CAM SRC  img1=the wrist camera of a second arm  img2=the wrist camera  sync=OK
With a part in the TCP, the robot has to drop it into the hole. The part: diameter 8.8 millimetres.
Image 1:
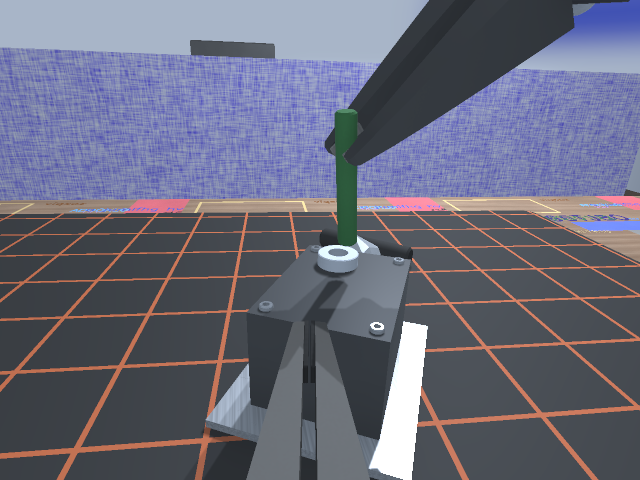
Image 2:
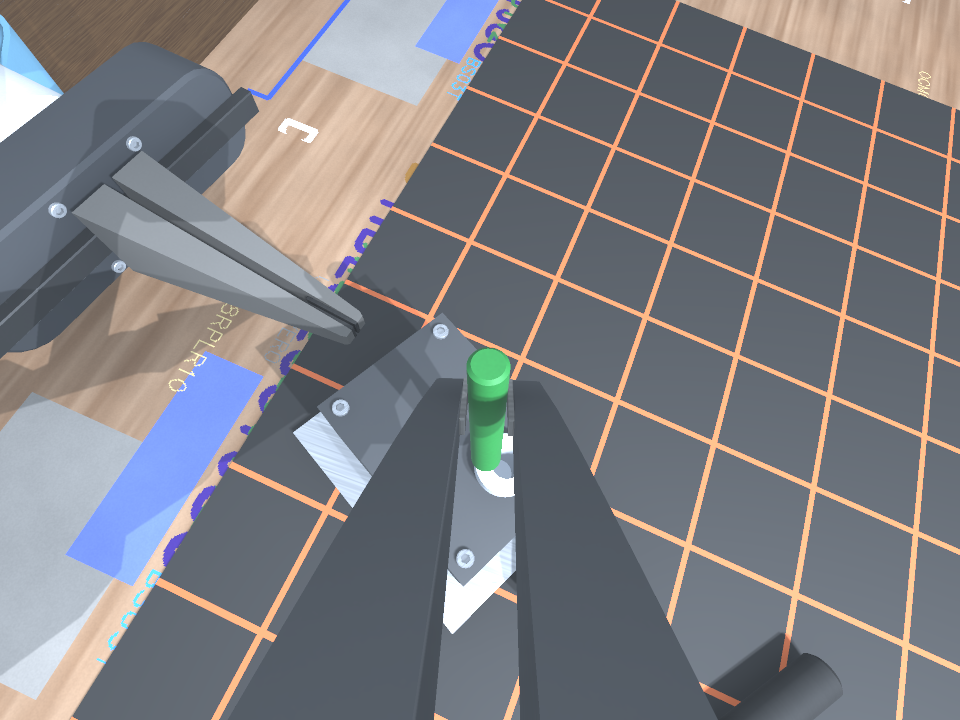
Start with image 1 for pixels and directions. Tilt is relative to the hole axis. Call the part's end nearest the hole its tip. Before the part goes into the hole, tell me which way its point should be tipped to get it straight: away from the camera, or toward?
Toward
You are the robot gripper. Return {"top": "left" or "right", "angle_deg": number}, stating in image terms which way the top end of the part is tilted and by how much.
{"top": "left", "angle_deg": 4}
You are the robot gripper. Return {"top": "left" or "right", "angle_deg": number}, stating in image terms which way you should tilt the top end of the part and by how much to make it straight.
{"top": "right", "angle_deg": 4}
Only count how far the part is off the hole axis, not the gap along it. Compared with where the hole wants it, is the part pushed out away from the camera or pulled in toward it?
Pulled in
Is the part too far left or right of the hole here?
right
